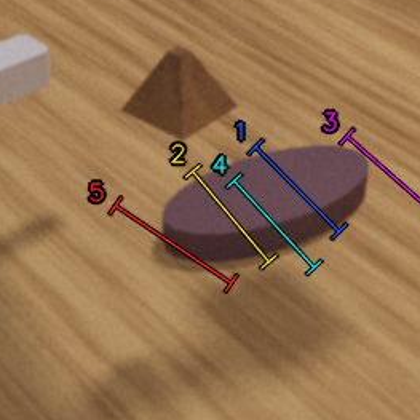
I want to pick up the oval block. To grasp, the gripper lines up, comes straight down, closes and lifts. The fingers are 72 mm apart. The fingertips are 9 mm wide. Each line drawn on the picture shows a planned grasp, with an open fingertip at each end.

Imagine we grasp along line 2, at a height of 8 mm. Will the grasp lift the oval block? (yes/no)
yes
